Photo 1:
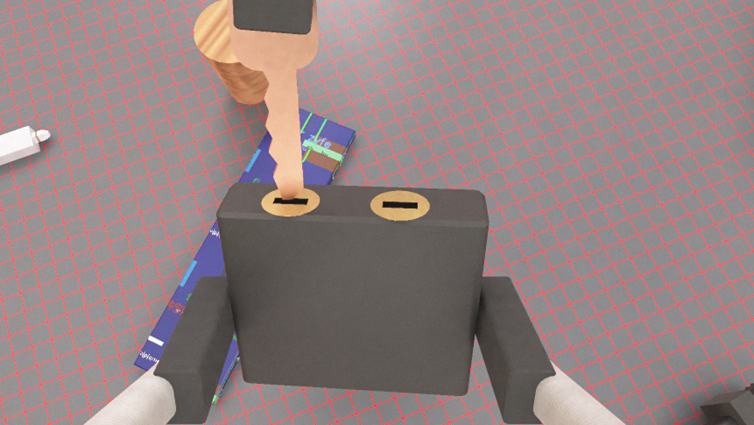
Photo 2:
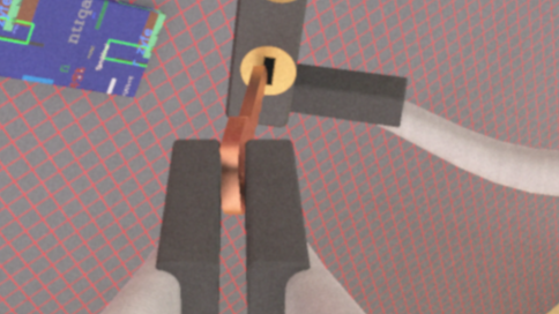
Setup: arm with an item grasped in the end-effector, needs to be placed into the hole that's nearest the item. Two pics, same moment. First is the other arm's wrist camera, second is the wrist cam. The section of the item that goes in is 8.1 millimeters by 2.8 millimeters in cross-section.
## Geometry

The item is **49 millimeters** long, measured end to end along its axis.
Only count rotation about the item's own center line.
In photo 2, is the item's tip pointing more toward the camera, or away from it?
Away
